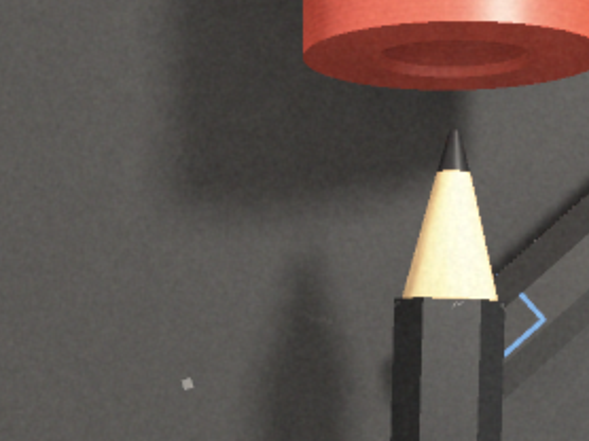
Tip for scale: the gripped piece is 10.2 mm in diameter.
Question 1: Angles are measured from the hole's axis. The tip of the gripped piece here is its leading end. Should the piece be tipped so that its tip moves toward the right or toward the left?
Its tip should move toward the left.

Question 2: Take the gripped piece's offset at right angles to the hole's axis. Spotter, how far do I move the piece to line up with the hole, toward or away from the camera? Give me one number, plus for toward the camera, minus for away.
-2 mm

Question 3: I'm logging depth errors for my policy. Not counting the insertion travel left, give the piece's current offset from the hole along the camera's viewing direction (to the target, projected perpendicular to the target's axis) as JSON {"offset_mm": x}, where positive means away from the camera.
{"offset_mm": -2}

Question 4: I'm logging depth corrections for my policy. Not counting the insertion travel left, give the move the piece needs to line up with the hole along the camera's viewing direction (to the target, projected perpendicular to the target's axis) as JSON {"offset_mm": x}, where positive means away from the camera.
{"offset_mm": 2}
